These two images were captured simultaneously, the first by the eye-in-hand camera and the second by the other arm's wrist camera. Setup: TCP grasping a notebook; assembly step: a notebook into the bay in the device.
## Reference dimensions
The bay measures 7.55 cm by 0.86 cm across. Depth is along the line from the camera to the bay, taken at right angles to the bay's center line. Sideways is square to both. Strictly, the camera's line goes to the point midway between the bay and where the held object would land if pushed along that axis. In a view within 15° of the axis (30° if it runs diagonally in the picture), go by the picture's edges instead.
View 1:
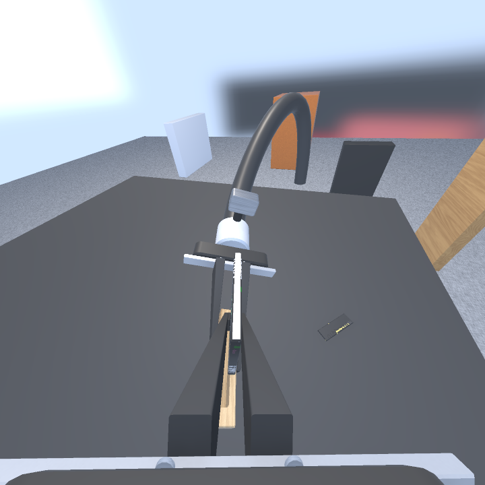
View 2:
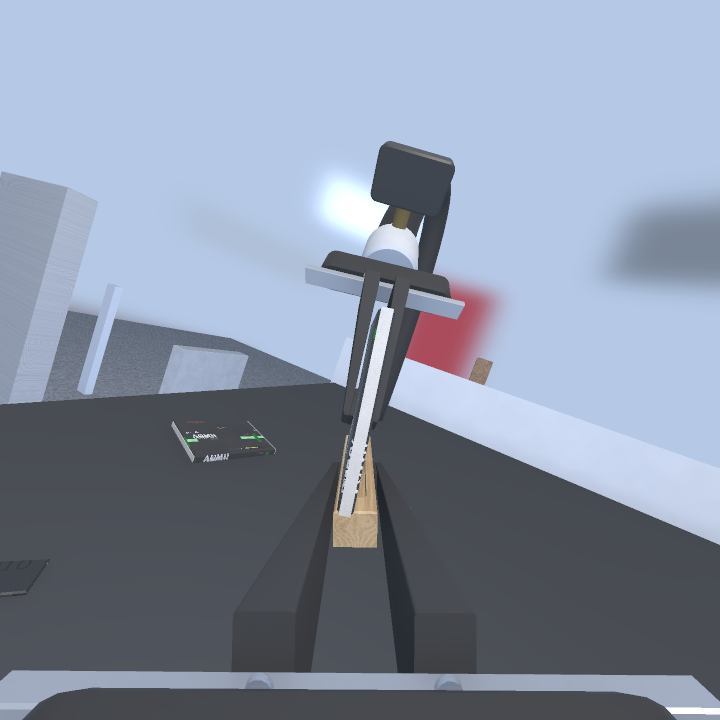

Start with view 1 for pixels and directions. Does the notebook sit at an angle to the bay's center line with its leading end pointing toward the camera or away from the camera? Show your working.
Leading end at (232, 333)
50 mm back along its center line: (235, 310)
If it were straight, that would be at (245, 310)
The difference has a component of 5.4 px toward the camera
At about 1.02 px/mm, that's 5.4 / 1.02 = 5.3 mm
Its rear end leans asin(5.3 / 50) = 6° that way, so its leading end points away from the camera
So: Away
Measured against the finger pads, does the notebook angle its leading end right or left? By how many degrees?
2° left
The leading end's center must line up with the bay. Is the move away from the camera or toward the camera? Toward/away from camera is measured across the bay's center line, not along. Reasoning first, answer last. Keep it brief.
View 1: leading end at (232, 333), bay at (226, 355)
View 2: leading end at (348, 472), bay at (358, 462)
Let g be the gap along the axis, d the offset away from view 1's camera, and s the offset to the right in view 1
s ≈ -6.2 mm
In view 1 it looks 20.3 mm out along the axis: 0.33 g + 0.94 d + 0.04 s = 20.3
In view 2 it looks -5.4 mm out along the axis: 0.91 g - 0.36 d + 0.21 s = -5.4
Solving: g = 3.6 mm, d = 20.6 mm
So: Toward
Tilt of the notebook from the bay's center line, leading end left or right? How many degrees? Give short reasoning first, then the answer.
Leading end at (232, 333)
50 mm back along its center line: (235, 310)
If it were straight, that would be at (245, 310)
The difference has a component of 8.9 px left
At about 1.15 px/mm, that's 8.9 / 1.15 = 7.7 mm
Its rear end leans asin(7.7 / 50) = 9° that way, so its leading end points right
So: 9° right
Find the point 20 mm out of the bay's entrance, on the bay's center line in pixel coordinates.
(230, 348)
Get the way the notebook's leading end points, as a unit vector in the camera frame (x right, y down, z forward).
[-0.08, 0.74, 0.67]
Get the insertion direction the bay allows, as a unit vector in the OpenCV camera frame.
[-0.26, 0.72, 0.64]
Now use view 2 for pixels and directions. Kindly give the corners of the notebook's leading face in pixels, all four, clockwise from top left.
(347, 446), (354, 448), (350, 516), (338, 514)
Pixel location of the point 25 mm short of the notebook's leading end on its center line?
(357, 428)
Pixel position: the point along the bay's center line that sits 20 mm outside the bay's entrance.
(358, 430)
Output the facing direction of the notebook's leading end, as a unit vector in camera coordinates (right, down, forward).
[-0.20, 0.98, 0.05]
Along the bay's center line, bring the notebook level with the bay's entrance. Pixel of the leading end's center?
(348, 479)
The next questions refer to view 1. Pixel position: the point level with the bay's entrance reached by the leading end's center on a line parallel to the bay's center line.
(232, 334)
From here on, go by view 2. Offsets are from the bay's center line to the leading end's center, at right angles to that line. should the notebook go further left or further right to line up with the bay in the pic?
further right
